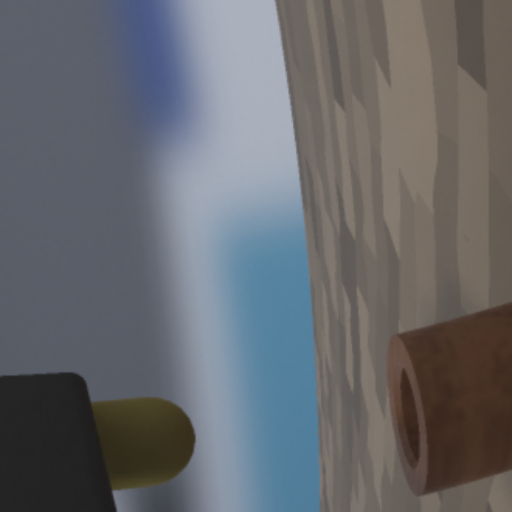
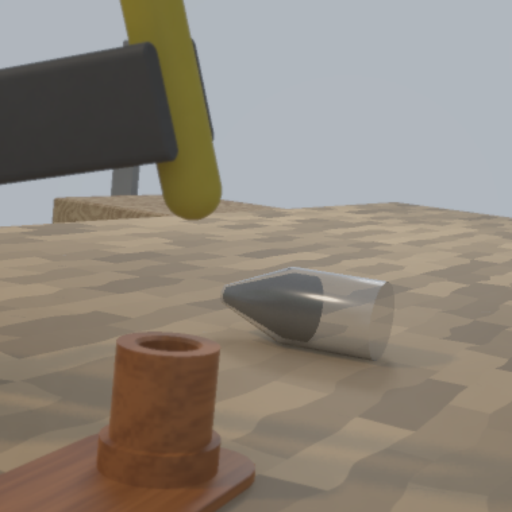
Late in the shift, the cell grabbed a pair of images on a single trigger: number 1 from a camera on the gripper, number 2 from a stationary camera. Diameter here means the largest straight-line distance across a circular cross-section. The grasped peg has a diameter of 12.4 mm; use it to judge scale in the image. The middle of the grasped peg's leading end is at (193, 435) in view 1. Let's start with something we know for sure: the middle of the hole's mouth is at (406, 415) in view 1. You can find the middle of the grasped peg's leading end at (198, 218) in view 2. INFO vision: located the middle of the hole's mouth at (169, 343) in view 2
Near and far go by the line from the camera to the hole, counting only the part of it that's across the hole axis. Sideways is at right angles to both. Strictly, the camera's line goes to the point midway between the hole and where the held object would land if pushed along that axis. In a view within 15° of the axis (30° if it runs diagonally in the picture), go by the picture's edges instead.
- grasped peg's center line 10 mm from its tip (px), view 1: (117, 444)
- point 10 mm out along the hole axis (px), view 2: (173, 297)
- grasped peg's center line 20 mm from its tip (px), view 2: (178, 125)
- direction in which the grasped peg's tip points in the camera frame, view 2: [0.17, 0.96, 0.21]
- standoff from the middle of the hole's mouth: 27.5 mm
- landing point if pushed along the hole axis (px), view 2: (186, 346)
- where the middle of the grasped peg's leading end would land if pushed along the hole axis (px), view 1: (398, 396)
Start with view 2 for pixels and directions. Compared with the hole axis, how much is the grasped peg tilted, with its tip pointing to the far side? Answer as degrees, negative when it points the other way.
4
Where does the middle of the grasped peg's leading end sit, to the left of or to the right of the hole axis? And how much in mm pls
3.8 mm right
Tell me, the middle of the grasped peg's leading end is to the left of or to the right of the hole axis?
right
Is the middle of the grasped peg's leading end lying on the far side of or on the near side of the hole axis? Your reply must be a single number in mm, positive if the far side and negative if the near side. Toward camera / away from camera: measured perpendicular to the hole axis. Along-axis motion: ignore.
-1.9
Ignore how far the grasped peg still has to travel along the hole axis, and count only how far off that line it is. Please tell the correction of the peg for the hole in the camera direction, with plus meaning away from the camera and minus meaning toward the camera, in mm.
+1.9 mm
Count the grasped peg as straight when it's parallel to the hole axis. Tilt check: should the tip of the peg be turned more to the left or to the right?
left
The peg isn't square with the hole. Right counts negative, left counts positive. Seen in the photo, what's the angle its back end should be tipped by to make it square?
-17°
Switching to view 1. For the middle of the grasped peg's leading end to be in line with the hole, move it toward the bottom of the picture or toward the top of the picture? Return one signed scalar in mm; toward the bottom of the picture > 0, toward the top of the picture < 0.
2.8
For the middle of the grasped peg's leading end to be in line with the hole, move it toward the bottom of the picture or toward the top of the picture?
down
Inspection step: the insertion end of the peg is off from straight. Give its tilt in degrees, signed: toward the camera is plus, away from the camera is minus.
-17°
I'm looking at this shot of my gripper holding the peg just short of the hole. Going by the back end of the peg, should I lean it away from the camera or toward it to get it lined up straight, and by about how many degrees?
Away from the camera, 17°
